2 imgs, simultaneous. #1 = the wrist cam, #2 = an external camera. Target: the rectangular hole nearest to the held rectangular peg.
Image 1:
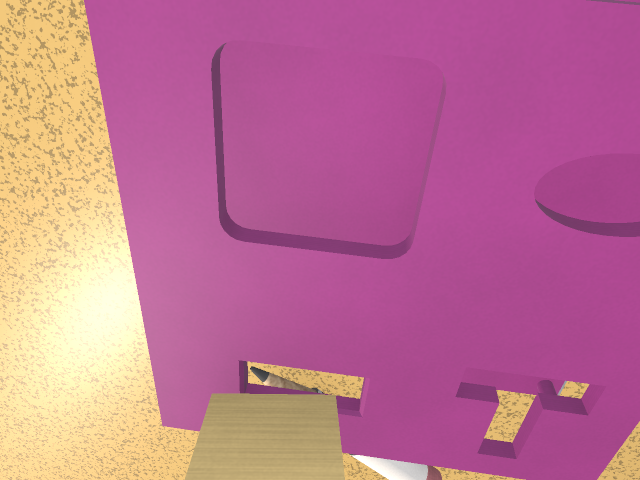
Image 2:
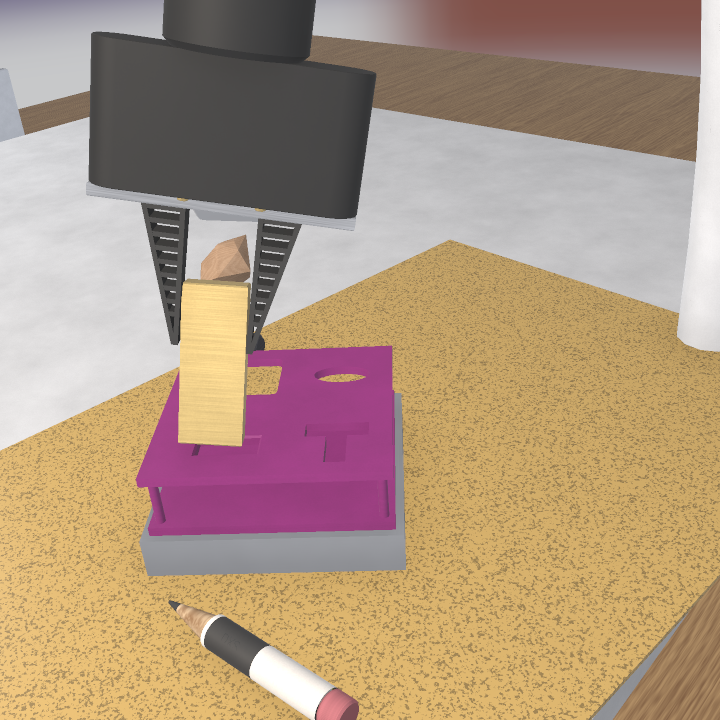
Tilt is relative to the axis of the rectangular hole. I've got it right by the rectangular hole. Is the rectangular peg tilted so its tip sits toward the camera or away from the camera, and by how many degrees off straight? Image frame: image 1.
Tip away from the camera, 18°
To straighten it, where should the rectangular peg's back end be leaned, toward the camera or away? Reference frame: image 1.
It should be leaned away from the camera.
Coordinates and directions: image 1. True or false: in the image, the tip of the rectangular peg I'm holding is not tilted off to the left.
False
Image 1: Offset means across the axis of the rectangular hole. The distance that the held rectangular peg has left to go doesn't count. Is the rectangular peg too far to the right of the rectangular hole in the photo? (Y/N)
N
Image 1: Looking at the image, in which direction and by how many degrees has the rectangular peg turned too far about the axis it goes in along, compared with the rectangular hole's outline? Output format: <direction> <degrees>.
counterclockwise 3
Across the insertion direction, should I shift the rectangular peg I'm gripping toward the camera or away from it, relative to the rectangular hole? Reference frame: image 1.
I should shift it toward the camera.
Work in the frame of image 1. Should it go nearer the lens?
Yes
